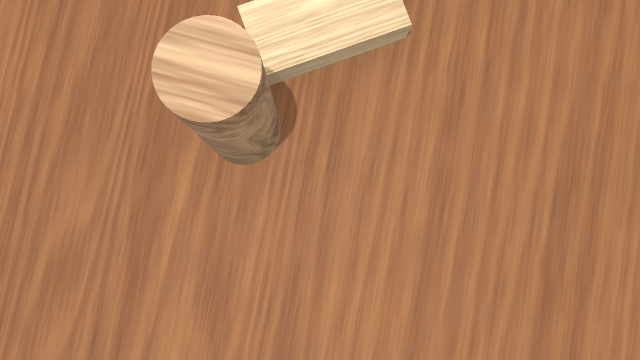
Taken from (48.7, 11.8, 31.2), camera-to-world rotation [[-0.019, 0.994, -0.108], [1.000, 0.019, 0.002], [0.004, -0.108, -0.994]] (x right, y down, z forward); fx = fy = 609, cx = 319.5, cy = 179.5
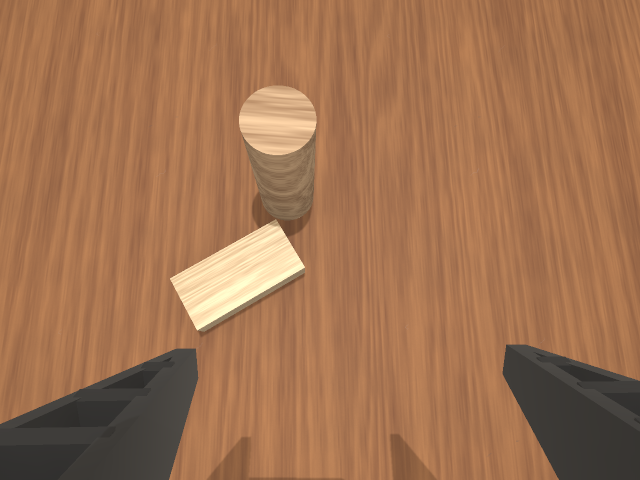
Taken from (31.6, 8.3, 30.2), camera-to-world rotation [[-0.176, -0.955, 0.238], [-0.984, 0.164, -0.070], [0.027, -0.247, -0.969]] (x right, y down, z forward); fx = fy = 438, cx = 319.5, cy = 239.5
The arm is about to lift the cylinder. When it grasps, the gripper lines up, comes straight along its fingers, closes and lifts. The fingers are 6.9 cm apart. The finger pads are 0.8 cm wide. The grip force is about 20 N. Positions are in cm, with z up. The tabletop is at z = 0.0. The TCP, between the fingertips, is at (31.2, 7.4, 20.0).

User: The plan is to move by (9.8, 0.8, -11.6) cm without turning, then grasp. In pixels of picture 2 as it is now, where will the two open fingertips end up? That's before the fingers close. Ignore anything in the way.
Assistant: (215, 171) and (344, 171)

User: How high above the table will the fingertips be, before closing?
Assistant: 8.4 cm

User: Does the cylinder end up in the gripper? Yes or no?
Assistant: No

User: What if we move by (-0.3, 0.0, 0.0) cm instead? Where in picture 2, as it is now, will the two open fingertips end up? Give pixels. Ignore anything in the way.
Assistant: (198, 377) and (507, 372)

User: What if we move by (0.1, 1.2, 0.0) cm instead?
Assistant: (140, 369) and (450, 365)

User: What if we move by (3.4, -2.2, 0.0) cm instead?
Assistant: (272, 203) and (550, 202)

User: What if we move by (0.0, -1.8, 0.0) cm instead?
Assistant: (277, 348) and (579, 344)

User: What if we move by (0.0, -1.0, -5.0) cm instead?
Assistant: (264, 353) and (469, 351)

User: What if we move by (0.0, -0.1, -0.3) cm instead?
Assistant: (203, 362) and (500, 358)

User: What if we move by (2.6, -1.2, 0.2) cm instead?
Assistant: (231, 239) and (524, 237)

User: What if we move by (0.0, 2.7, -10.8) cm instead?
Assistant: (196, 367) and (346, 365)
